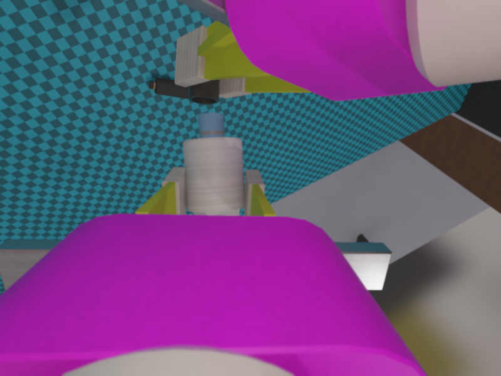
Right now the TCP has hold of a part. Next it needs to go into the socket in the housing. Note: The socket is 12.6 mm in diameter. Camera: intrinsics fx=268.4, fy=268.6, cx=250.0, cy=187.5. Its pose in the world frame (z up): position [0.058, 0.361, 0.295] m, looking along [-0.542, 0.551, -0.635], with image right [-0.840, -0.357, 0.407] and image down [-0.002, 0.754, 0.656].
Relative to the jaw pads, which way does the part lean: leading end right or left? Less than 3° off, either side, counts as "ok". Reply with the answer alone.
Left
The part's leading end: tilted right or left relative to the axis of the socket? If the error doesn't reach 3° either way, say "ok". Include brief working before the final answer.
Leading end at (210, 115)
30 mm back along its center line: (215, 177)
If it were straight, that would be at (209, 177)
The difference has a component of 5.9 px right
At about 2.07 px/mm, that's 5.9 / 2.07 = 2.9 mm
Its back end leans asin(2.9 / 30) = 6° that way, so its leading end points left
=> Left
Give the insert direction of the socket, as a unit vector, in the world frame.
[0.00, -0.79, -0.61]
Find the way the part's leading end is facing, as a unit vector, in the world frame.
[0.09, -0.76, -0.64]
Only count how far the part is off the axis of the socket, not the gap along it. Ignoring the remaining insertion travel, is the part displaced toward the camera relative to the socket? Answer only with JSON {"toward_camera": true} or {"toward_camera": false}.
{"toward_camera": true}
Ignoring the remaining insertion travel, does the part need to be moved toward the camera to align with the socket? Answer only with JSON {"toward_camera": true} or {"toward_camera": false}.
{"toward_camera": false}
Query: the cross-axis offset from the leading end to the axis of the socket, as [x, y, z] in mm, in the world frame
[-2.6, 9.2, -11.9]
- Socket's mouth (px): (204, 100)
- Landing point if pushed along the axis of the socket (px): (211, 92)
